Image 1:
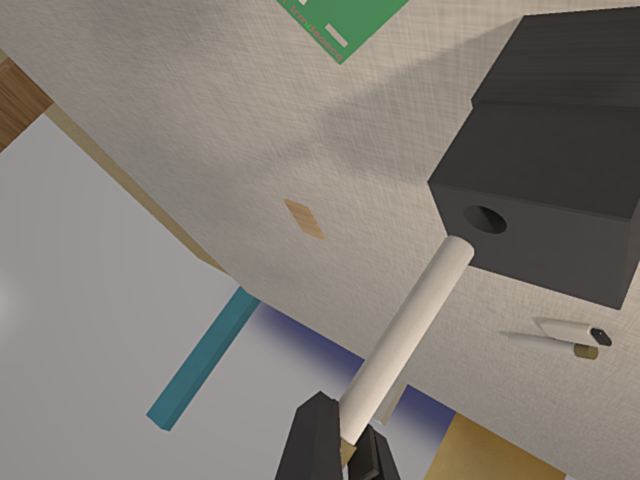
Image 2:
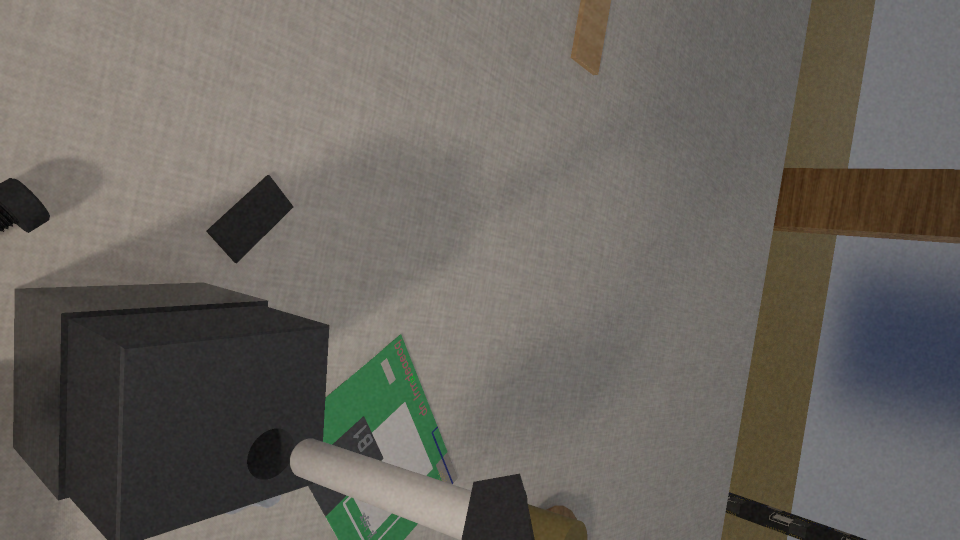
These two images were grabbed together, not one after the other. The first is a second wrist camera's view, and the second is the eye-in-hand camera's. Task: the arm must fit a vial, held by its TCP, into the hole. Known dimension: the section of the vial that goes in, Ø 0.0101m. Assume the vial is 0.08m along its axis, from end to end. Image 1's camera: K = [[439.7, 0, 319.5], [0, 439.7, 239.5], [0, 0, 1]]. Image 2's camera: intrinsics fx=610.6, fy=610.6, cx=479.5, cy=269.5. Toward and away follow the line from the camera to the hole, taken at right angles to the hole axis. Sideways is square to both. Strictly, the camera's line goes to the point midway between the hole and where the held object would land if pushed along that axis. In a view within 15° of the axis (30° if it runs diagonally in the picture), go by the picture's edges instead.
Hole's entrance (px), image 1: [484, 219]
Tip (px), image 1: [460, 244]
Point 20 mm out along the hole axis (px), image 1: [456, 271]
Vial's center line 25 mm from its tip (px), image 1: [418, 309]
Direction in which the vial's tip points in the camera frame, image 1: [0.58, -0.79, 0.21]
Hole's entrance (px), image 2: [271, 453]
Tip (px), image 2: [304, 456]
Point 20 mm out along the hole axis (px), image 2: [313, 478]
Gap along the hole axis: 9.9 mm
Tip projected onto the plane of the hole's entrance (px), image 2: [283, 445]
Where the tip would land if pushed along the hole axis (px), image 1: [474, 220]
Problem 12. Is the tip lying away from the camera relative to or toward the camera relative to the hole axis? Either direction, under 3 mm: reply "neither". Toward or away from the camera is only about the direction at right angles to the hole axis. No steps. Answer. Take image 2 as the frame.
neither
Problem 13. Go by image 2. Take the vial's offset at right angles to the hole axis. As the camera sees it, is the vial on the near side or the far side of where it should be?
the far side
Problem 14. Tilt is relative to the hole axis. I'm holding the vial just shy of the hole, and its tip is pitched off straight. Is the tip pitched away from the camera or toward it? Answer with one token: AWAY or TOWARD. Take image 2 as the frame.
TOWARD
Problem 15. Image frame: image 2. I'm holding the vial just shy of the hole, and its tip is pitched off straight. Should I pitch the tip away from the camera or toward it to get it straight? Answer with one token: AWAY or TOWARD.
AWAY
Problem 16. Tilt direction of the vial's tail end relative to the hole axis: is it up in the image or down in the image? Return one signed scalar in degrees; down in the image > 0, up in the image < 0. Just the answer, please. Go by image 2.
-6
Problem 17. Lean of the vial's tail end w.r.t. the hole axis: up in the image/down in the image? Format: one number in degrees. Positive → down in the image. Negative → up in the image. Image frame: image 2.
-6
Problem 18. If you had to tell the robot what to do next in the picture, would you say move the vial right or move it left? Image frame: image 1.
I'd say move it right.
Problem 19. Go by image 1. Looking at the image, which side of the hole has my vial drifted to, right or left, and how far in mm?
Left, 2.7 mm
